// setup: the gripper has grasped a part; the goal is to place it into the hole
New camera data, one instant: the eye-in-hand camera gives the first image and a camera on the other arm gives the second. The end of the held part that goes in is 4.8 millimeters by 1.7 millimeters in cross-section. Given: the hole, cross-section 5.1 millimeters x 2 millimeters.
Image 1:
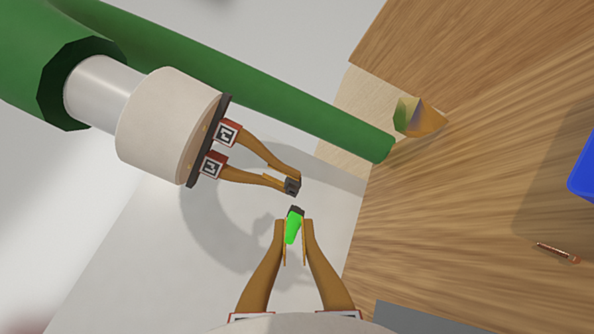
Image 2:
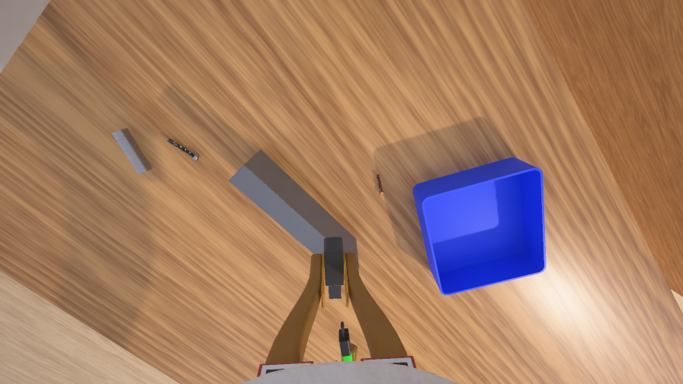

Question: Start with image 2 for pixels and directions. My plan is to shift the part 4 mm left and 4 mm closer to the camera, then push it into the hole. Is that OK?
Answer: No. Tilt the part's tail end 7 deg left and 8 deg farther from the camera, pivoting on its tip. Then make that move, and guide it straight in.
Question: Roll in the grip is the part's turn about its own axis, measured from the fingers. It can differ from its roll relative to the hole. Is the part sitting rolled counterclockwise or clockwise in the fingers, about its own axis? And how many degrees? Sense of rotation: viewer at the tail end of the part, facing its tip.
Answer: Can't tell exactly from this view: probably between 49 deg clockwise and 10 deg clockwise. I'd look again from closer, or from another side.
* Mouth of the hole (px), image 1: (292, 192)
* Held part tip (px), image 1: (297, 207)
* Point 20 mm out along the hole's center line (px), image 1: (291, 204)
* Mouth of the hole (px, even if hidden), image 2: (334, 292)
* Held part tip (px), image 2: (342, 324)
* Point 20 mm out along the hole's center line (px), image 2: (335, 319)
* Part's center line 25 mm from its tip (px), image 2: (347, 357)
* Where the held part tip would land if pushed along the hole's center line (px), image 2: (341, 287)
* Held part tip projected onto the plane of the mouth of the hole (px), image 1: (298, 190)
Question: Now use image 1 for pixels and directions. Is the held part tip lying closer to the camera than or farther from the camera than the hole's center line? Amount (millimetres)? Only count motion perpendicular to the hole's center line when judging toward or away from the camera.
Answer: Closer, 2 mm
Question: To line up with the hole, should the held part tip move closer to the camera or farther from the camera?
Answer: Farther
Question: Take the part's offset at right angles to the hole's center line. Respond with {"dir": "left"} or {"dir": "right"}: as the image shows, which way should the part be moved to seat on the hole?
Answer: {"dir": "left"}
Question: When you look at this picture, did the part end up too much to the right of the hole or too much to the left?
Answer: right
